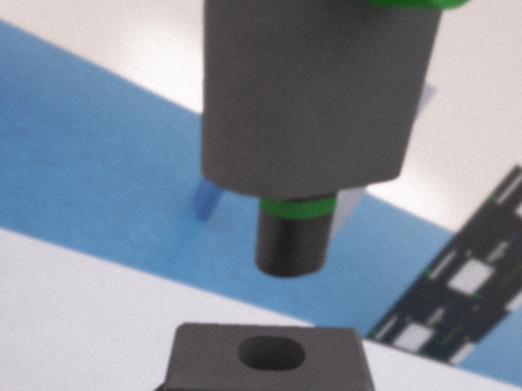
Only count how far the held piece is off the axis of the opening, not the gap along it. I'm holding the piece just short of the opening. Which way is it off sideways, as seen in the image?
Right.
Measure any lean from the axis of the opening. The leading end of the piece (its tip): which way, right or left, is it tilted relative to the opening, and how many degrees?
Left, 3°
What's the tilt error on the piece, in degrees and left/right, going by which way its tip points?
3° left
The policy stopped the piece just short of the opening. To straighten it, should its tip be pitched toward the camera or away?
Its tip should be pitched away from the camera.
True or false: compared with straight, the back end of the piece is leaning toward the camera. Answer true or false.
false
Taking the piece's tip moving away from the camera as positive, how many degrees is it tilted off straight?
-3°
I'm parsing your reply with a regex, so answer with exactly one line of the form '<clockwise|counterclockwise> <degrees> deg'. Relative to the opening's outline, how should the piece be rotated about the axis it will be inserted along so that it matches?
clockwise 32 deg
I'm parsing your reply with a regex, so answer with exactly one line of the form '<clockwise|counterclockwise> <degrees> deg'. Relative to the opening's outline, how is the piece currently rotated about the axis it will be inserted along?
counterclockwise 32 deg
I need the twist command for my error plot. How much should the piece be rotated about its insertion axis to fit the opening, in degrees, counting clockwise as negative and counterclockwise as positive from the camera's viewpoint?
-32°
